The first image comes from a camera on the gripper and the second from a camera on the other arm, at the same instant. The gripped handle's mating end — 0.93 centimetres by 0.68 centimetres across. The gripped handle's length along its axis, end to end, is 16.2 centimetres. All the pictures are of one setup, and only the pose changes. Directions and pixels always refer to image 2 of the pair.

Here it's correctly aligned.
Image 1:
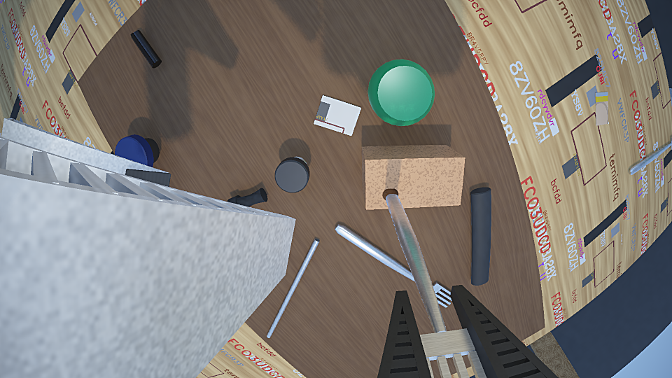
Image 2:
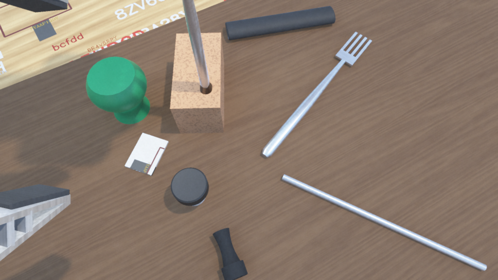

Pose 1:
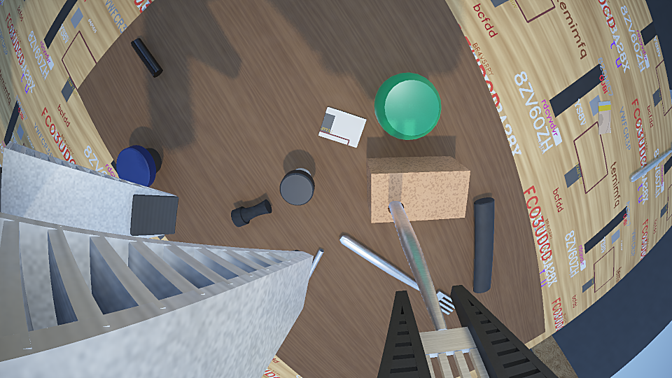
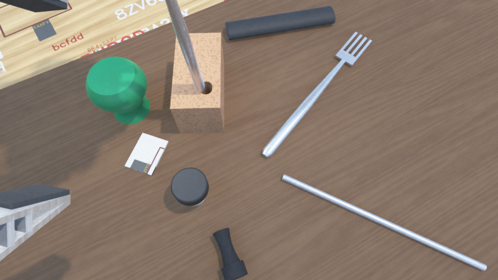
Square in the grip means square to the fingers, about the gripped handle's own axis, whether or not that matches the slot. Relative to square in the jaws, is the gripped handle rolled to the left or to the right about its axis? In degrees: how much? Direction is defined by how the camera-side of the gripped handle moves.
0 degrees
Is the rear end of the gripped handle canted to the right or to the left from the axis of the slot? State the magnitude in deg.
left, 3 degrees
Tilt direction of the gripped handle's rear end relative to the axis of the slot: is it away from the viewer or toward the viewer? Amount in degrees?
toward, 1 degree
